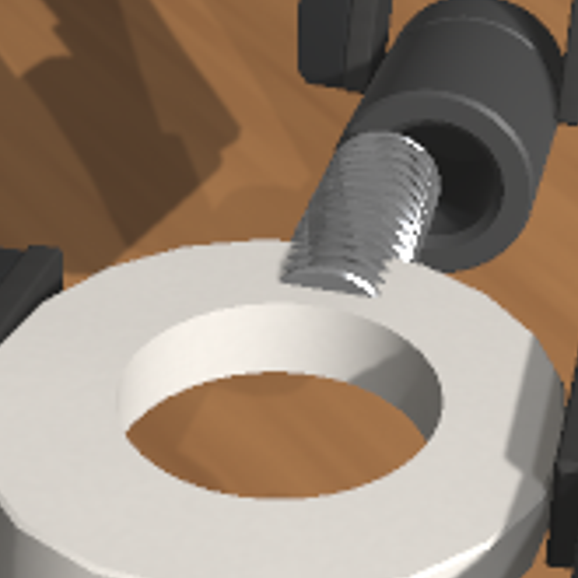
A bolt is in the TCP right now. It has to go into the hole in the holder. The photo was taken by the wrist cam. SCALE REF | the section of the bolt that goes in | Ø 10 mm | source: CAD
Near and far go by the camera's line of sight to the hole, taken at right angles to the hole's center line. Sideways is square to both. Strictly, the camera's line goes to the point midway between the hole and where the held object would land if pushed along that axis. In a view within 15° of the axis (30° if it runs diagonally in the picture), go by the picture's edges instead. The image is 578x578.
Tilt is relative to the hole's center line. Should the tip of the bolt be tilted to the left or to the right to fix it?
The tip should be tilted to the right.
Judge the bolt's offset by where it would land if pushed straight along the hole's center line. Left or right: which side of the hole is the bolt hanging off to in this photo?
left
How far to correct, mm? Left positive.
-4 mm
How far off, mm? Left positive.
4 mm
